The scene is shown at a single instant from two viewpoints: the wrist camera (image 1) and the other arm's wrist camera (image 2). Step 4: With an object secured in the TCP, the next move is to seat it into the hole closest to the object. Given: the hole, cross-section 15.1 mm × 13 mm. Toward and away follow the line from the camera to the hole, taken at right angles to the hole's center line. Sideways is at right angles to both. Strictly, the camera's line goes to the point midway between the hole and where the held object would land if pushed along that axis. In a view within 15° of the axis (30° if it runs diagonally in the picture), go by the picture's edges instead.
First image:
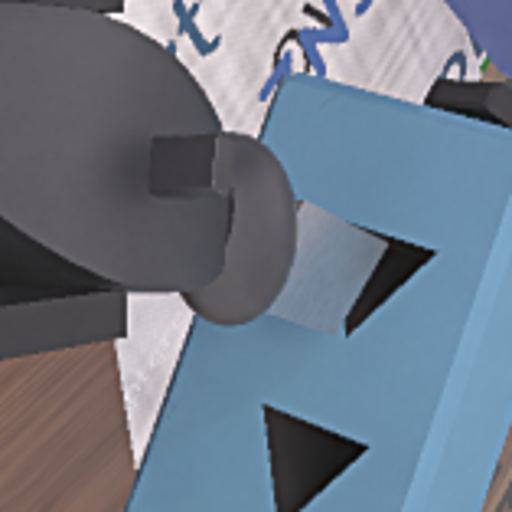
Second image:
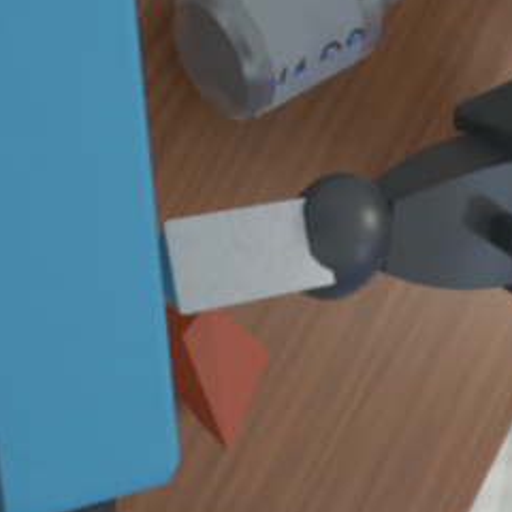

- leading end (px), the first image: (339, 275)
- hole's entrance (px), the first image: (370, 268)
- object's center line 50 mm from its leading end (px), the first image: (111, 176)
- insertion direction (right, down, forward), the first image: [0.43, 0.23, 0.87]
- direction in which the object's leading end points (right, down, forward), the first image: [0.43, 0.23, 0.87]
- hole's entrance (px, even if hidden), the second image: (122, 295)
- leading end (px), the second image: (162, 269)
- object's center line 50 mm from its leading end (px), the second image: (463, 213)
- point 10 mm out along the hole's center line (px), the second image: (193, 281)
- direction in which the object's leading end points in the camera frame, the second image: [-0.88, 0.15, -0.44]
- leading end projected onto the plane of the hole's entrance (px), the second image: (119, 277)
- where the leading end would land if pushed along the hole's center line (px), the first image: (359, 284)
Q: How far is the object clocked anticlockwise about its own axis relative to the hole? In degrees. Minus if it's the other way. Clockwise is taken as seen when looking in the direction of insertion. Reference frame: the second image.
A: +17.9
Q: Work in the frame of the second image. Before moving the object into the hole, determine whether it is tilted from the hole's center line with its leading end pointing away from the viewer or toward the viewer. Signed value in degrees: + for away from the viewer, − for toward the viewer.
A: 0.0
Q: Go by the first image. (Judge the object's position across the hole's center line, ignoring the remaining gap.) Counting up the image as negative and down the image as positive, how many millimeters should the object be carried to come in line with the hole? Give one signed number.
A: -2.3 mm
